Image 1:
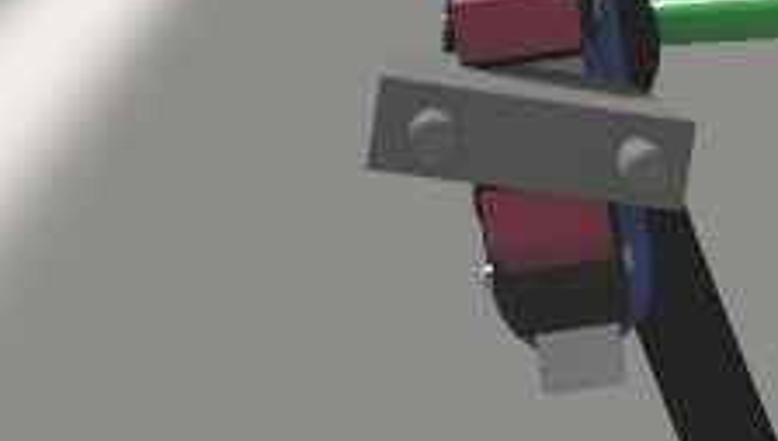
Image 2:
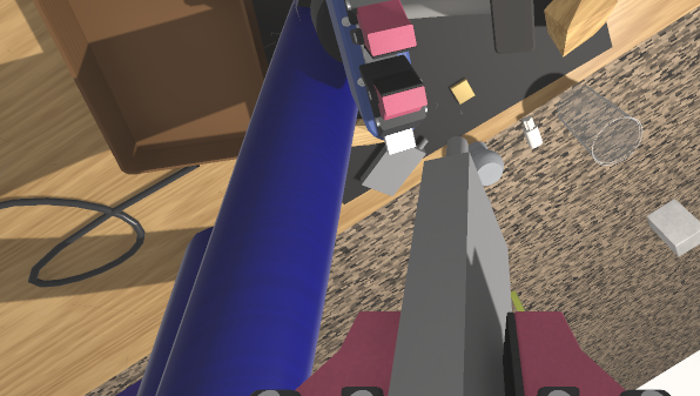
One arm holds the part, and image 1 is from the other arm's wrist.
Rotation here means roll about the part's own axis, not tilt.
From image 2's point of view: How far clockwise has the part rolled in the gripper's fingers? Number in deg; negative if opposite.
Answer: -17

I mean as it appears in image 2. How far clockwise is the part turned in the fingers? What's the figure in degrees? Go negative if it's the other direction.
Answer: -17

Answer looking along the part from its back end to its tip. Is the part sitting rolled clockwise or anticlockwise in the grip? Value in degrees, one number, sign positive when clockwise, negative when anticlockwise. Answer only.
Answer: -17

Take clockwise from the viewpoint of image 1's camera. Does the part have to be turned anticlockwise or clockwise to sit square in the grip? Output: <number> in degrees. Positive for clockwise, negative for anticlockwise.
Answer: -17
